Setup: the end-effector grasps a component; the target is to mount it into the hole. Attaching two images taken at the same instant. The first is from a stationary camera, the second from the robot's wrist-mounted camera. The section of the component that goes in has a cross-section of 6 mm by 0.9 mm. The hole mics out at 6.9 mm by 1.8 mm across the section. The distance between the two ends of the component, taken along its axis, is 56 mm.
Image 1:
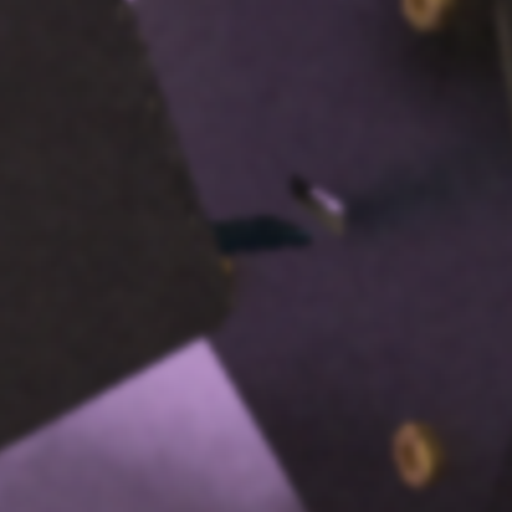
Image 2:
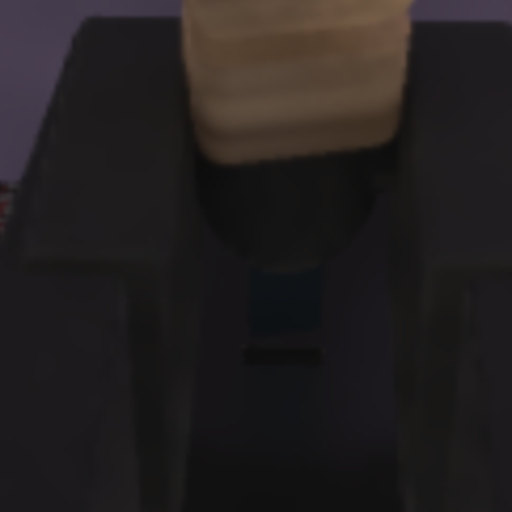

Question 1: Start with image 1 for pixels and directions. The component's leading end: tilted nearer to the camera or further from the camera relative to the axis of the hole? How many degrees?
Further, 2.2 deg
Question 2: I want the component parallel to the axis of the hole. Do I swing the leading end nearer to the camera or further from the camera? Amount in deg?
Nearer, 2.2 deg
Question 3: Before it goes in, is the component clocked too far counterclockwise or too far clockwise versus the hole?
counterclockwise
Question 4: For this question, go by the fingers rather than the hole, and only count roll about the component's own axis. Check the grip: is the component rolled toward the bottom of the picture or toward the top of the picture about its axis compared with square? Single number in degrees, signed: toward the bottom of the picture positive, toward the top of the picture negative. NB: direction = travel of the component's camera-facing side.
-10.0
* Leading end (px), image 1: [292, 229]
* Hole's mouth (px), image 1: [315, 203]
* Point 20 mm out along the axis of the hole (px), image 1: [38, 262]
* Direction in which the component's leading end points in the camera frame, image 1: [0.90, -0.10, 0.43]
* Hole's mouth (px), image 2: [282, 355]
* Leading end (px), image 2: [284, 329]
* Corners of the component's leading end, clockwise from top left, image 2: [248, 329], [318, 320], [320, 329], [250, 339]
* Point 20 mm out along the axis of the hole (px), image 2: [284, 216]
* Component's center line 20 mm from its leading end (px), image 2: [287, 208]
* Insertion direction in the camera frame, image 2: [-0.01, 0.69, 0.73]
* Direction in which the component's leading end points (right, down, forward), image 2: [-0.02, 0.61, 0.79]
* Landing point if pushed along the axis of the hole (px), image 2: [284, 339]
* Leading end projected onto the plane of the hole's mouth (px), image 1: [314, 225]
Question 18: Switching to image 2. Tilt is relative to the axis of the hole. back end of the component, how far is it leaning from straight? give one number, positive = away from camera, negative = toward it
-5.6°
